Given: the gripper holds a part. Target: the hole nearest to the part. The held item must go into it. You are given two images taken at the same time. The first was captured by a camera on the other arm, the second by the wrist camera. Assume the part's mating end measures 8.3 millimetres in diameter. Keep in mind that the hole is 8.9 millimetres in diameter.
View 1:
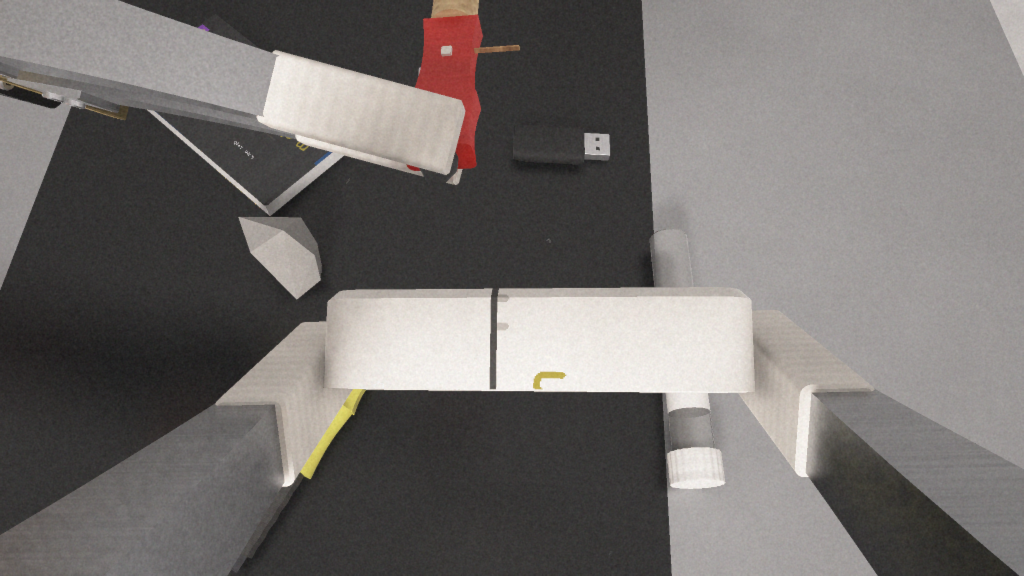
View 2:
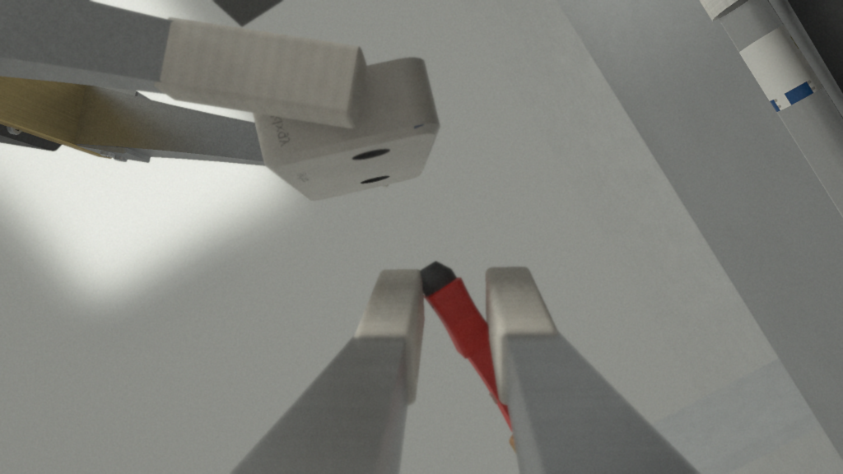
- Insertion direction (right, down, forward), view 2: [-0.23, -0.97, 0.03]
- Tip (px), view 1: (436, 179)
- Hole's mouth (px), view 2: (371, 154)
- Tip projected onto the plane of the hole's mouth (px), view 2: (400, 149)
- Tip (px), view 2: (428, 265)

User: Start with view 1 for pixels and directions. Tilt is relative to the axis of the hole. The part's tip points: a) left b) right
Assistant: a

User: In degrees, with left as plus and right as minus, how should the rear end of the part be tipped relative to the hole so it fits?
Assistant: +4°
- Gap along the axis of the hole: 27.1 mm

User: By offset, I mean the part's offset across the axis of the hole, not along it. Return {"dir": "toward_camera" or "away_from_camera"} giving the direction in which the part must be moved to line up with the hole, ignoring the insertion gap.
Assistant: {"dir": "toward_camera"}

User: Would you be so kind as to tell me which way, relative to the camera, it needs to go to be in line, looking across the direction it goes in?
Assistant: Toward the camera
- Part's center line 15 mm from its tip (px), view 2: (463, 322)
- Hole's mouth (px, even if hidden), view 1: (418, 305)
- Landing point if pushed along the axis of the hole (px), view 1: (432, 309)
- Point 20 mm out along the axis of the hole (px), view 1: (421, 204)
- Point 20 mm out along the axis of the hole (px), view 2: (391, 241)

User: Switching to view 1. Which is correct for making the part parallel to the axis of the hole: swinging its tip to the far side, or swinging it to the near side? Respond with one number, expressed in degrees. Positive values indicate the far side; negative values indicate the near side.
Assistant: 18

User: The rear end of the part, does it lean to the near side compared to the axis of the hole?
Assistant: No
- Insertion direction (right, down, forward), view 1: [-0.01, 0.99, -0.15]
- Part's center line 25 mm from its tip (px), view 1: (446, 87)

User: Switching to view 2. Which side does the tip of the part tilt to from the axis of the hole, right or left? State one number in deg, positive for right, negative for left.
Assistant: -18
